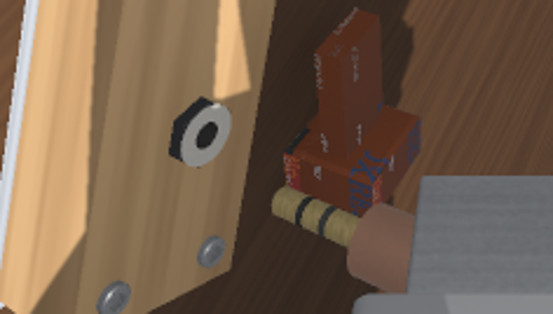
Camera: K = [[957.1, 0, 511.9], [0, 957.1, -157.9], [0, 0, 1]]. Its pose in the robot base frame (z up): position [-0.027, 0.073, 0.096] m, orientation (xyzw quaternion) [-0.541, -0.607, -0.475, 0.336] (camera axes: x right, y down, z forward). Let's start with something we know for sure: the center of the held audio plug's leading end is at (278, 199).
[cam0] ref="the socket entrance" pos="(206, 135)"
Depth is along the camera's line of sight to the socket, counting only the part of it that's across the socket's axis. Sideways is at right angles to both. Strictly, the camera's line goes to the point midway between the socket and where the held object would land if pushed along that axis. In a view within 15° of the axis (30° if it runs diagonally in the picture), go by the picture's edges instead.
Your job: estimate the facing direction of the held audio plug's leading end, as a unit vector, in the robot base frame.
[0.05, 0.13, -0.99]
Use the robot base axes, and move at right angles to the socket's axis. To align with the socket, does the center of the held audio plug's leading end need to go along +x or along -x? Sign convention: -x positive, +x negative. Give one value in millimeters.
-2.1
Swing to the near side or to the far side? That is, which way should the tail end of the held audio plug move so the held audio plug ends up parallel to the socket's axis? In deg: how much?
0°
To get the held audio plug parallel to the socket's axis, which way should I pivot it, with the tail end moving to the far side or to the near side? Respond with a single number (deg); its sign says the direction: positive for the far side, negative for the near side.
0
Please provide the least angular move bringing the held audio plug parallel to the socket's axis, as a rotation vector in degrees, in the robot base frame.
[2, 3, 0]
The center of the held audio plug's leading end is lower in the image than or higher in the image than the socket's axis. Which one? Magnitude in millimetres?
lower, 2.8 mm
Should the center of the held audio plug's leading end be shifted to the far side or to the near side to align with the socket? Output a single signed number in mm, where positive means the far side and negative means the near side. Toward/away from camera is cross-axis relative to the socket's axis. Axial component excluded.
8.0
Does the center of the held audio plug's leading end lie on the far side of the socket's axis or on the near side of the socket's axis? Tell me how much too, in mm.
near side, 8.0 mm
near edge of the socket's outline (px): (198, 131)
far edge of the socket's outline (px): (214, 139)
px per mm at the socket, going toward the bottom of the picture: 7.6
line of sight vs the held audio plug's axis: 57°
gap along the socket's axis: 21.2 mm
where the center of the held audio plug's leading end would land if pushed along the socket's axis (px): (162, 136)
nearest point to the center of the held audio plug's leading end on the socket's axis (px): (319, 194)
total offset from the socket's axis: 8.5 mm
